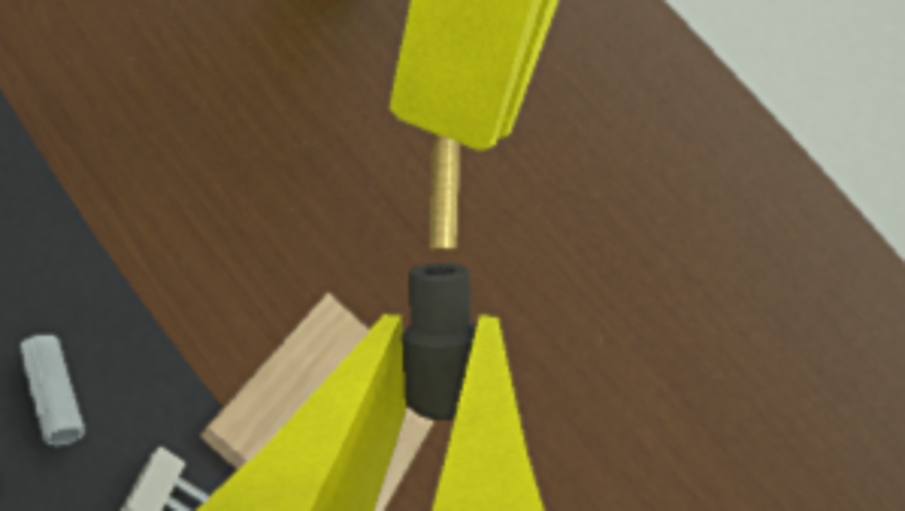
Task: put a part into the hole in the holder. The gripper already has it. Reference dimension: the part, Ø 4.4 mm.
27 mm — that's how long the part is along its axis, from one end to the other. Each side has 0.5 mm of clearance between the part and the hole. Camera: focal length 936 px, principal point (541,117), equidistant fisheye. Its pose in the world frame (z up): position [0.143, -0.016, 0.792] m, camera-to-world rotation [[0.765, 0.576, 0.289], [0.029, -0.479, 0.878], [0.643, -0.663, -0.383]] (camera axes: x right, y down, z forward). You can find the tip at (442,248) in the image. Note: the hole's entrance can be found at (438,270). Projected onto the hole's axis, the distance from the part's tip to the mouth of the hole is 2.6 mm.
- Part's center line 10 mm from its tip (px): (444,187)
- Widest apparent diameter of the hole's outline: 34 px
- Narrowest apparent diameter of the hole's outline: 9 px
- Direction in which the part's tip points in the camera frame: [-0.04, 1.00, 0.00]
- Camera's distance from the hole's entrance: 14.9 cm
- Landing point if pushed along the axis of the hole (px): (442,263)
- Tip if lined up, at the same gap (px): (438,254)
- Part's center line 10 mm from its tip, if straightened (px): (440,187)
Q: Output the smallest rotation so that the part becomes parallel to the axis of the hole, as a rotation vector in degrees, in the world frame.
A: [4, -2, 5]
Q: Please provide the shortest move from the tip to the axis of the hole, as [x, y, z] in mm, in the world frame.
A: [-1.1, -3.6, 1.0]
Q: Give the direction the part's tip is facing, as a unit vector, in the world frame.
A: [0.55, -0.48, -0.69]
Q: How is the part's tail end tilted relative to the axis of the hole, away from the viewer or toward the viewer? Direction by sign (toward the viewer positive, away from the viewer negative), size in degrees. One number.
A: -6
